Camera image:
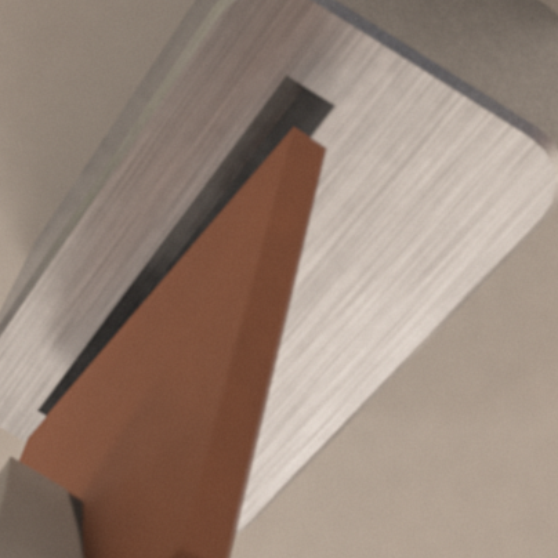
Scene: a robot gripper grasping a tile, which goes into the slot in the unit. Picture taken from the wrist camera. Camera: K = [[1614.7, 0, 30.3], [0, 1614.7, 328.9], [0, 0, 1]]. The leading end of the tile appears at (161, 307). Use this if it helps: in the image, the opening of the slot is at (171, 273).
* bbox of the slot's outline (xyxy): [36, 74, 335, 435]
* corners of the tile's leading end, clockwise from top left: (294, 125), (327, 147), (55, 452), (28, 436)
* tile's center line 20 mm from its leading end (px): (125, 418)
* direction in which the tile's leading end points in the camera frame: [0.26, -0.63, 0.73]
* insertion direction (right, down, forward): [0.28, -0.59, 0.75]
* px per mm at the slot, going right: 8.0
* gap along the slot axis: 9.4 mm
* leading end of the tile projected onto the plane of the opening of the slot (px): (178, 262)
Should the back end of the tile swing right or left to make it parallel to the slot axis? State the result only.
left
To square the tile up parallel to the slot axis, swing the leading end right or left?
right
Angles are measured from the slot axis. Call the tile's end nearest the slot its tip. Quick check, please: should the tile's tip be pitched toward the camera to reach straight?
No
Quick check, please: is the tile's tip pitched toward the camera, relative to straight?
Yes
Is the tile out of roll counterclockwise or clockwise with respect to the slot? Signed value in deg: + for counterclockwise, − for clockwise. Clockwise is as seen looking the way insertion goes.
-2
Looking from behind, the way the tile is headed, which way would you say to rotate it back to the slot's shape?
Counterclockwise.
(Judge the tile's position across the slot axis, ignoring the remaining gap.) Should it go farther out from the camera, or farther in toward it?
Farther out from the camera, 2.0 mm.
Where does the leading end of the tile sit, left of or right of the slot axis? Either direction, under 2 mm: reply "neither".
neither
